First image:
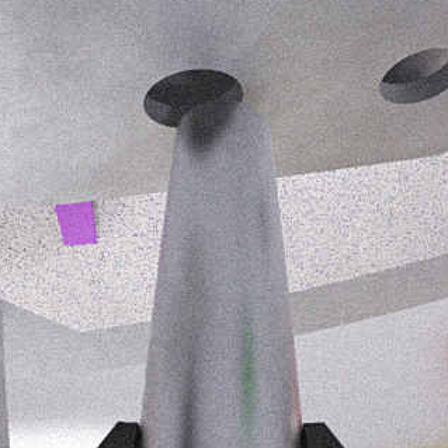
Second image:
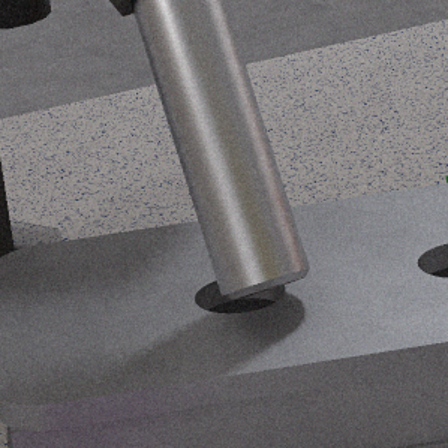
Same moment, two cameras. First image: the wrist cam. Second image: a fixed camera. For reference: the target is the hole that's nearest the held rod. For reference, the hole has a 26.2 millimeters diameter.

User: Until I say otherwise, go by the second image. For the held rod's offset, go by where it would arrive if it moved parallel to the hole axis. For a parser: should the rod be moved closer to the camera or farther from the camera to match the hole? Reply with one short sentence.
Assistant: It should be moved farther from the camera.
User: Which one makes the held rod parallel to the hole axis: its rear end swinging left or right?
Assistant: right
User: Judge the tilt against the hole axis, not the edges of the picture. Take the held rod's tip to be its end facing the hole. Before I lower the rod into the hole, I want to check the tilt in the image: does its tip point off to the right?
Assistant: Yes
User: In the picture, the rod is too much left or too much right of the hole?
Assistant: Too much right
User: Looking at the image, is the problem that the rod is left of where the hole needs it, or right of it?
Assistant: It's right of it.
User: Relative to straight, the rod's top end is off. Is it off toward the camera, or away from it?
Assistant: away
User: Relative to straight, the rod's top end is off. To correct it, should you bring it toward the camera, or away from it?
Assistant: toward
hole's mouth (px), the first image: (193, 100)
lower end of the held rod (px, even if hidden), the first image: (223, 137)
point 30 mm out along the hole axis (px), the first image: (210, 205)
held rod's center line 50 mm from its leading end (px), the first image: (222, 271)
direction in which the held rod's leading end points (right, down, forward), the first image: [0.00, -0.57, 0.82]
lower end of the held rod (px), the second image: (268, 289)
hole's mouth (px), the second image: (240, 293)
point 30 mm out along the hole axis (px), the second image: (228, 195)
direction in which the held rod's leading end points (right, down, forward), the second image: [0.30, 0.94, -0.15]
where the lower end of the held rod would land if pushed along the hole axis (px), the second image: (270, 306)
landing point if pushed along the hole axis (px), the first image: (220, 121)
